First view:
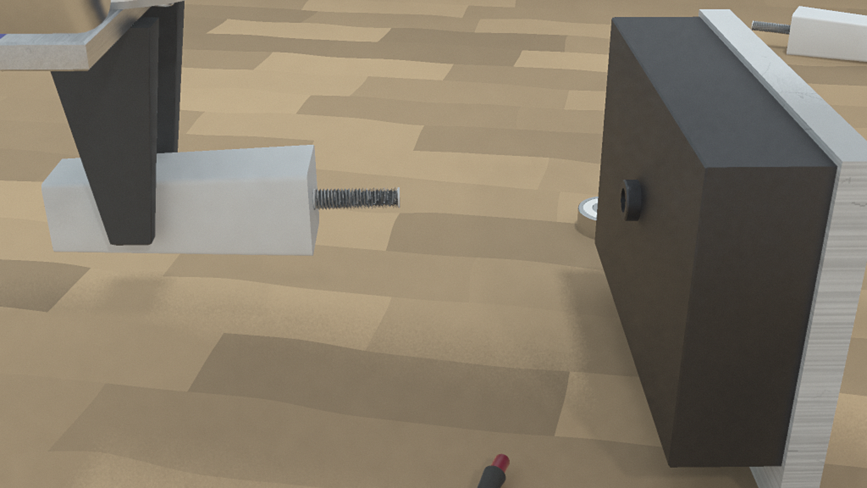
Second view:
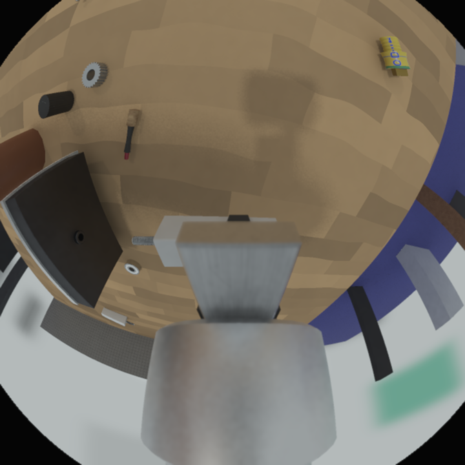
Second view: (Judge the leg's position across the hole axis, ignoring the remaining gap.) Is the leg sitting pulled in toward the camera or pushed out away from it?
Pulled in toward the camera, 2.2 mm.
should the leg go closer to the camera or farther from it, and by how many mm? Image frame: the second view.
farther from the camera, 2.2 mm
